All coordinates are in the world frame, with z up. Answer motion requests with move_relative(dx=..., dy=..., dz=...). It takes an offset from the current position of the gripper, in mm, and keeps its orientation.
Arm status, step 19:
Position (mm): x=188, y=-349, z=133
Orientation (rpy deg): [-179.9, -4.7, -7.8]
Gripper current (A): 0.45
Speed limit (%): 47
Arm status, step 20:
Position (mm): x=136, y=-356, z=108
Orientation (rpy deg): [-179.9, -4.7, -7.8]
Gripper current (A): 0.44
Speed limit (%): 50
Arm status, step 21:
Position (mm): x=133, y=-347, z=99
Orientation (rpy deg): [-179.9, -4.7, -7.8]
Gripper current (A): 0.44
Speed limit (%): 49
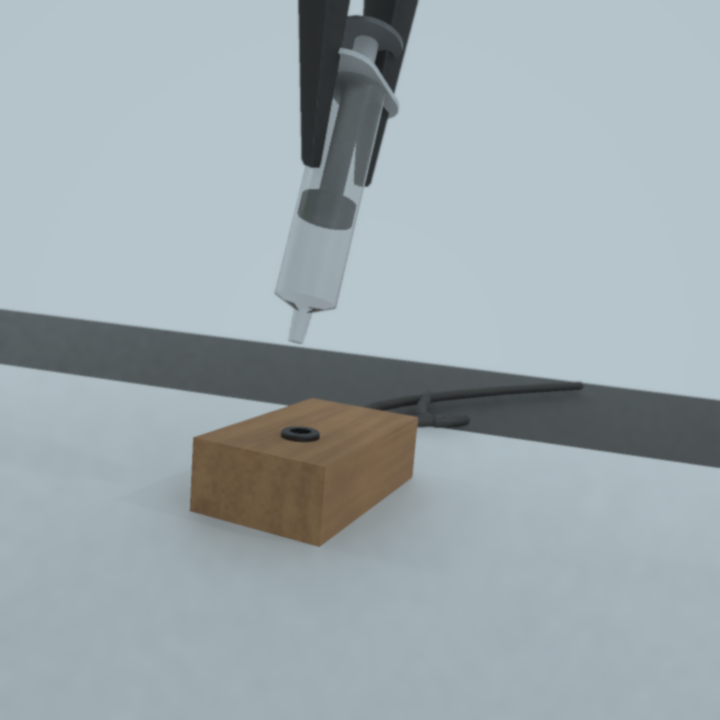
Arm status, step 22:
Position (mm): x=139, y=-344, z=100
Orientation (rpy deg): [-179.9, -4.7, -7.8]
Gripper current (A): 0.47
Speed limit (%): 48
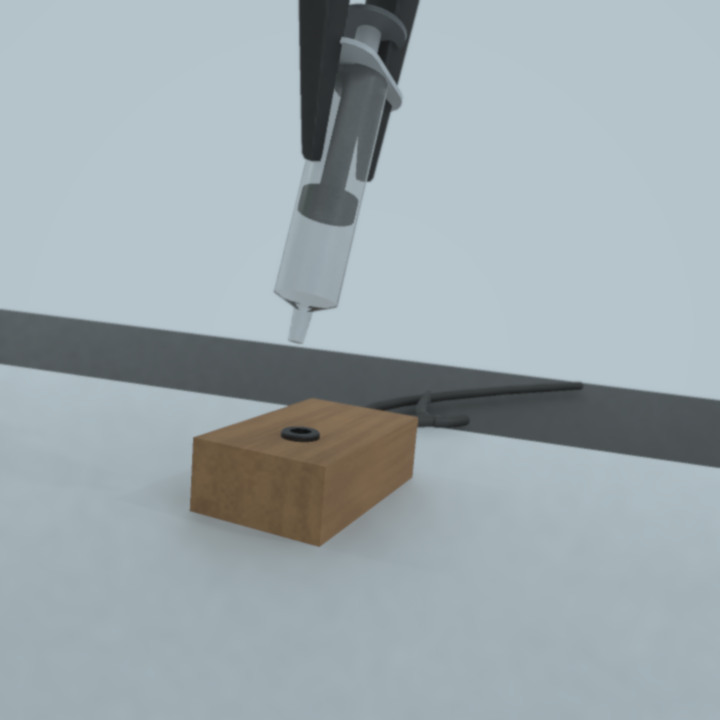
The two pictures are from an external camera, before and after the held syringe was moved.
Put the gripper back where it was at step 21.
move_relative(dx=-6, dy=-3, dz=-1)

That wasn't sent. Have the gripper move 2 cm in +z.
move_relative(dx=0, dy=0, dz=20)
